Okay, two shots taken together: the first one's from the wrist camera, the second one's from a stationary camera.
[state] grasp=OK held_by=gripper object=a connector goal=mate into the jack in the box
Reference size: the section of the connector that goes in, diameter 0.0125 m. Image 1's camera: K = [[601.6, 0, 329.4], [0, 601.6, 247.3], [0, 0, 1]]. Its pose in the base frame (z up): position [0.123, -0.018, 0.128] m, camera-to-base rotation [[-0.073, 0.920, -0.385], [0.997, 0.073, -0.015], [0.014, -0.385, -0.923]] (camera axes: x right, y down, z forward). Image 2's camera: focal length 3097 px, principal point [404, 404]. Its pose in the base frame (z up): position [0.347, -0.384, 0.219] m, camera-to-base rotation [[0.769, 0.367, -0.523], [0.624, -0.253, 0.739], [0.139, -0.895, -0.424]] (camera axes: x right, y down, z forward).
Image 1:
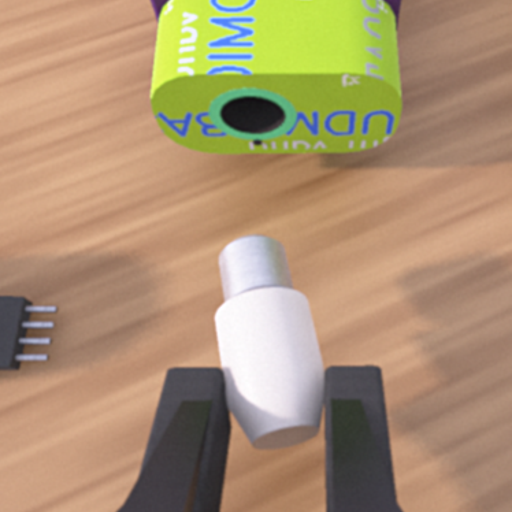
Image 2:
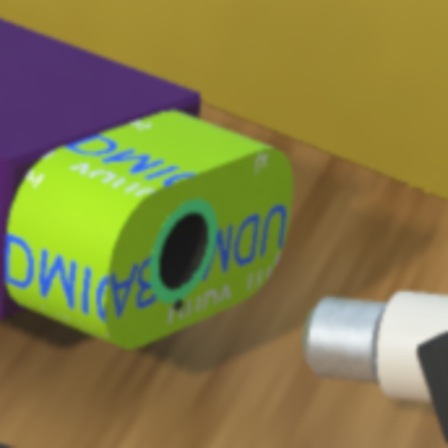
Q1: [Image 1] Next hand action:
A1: Swing the connector's rear end 10° left and 12° away from the camera, pivoting on its tip. Shift the connector 5 mm towards the camera. Then push it straight in.

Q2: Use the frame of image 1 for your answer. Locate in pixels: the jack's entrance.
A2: [253, 115]

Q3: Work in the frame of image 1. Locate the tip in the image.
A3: [250, 248]

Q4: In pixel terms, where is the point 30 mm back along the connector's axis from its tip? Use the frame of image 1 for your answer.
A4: [278, 397]

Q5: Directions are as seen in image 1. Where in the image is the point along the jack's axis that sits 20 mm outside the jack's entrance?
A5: [250, 205]

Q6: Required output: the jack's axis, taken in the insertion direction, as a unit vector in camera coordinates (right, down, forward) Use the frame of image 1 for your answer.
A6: [-0.02, -0.92, 0.38]

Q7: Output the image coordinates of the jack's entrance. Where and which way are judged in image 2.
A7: [183, 251]

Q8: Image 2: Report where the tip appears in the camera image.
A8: [313, 335]

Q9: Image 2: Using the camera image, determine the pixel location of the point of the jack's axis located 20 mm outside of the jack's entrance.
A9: [285, 292]

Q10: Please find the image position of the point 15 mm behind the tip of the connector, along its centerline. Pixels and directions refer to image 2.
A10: [403, 345]

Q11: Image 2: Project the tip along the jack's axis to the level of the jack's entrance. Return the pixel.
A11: [179, 280]

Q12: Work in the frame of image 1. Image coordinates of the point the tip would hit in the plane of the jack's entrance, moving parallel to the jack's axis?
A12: [254, 130]

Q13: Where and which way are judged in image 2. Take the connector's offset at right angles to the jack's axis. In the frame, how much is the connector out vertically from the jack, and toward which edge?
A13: 5 mm, toward the bottom edge
